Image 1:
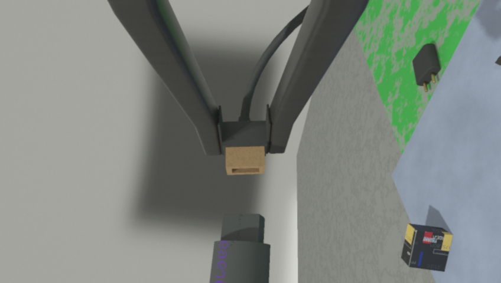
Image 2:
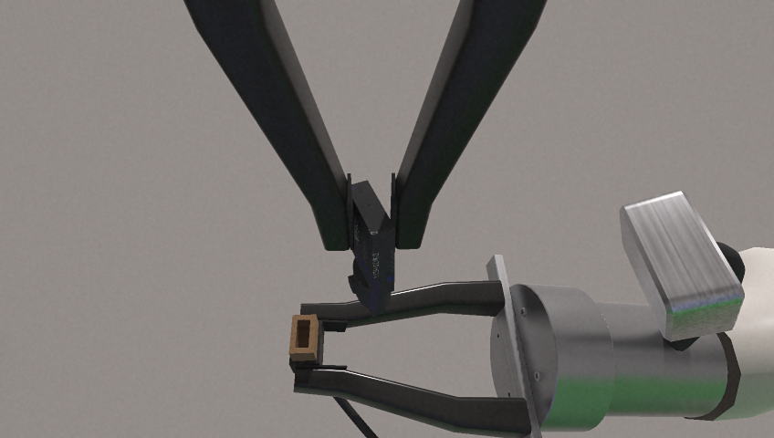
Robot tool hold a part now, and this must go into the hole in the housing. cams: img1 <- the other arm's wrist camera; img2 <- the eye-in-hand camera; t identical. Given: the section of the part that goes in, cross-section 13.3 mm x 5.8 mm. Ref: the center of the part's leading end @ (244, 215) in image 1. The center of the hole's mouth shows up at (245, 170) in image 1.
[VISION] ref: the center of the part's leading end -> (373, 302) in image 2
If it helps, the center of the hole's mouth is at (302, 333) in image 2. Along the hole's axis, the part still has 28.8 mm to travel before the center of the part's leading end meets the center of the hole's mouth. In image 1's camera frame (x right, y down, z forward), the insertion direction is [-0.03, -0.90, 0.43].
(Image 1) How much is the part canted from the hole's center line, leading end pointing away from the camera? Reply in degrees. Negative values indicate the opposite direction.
0
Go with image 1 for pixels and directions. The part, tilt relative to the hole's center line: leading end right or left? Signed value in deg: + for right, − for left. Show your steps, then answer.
Leading end at (244, 215)
10 mm back along its center line: (241, 245)
If it were straight, that would be at (245, 245)
The difference has a component of 3.2 px left
At about 3.02 px/mm, that's 3.2 / 3.02 = 1.1 mm
Its tail end leans asin(1.1 / 10) = 6° that way, so its leading end points right
Final answer: 6
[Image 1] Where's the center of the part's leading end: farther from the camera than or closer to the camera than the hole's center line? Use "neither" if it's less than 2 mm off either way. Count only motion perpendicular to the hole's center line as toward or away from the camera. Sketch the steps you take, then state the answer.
Image 1: leading end at (244, 215), hole at (245, 170)
Image 2: leading end at (373, 302), hole at (302, 333)
Let g be the gap along the axis, d the offset away from image 1's camera, and s the offset to the right in image 1
s ≈ -1.1 mm
In image 1 it looks 15.5 mm out along the axis: 0.94 g + 0.34 d = 15.5
In image 2 it looks 31.3 mm across the axis (right is positive): -0.92 d - 0.39 s = 31.3
Solving: g = 28.6 mm, d = -33.6 mm
Final answer: closer
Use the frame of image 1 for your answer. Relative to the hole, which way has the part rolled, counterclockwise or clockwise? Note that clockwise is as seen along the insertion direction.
counterclockwise
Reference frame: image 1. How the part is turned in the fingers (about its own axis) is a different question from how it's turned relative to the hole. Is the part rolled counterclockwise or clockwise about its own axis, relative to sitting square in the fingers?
counterclockwise
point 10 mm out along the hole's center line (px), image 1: (246, 190)
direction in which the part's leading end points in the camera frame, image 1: [0.07, -0.90, 0.43]
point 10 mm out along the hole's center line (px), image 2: (299, 324)
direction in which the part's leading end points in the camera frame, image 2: [0.00, 0.67, 0.74]
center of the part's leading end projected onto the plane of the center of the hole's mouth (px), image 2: (374, 329)
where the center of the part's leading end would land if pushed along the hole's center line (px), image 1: (242, 140)
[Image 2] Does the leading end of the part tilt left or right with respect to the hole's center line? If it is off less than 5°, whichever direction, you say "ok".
ok
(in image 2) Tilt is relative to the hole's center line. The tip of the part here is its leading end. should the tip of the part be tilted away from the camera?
yes
